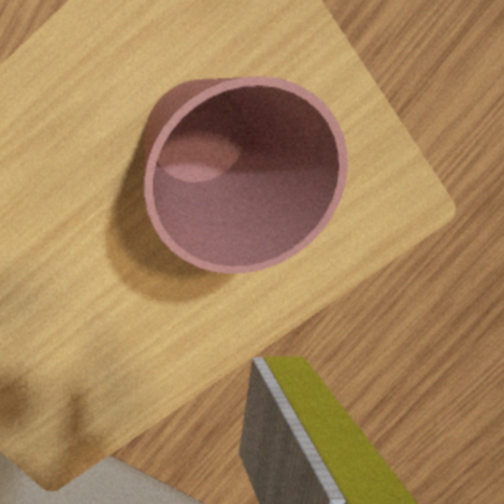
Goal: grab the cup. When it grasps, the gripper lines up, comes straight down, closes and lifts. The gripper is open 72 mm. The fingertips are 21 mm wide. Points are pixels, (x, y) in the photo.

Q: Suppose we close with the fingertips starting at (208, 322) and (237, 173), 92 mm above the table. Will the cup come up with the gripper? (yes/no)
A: yes
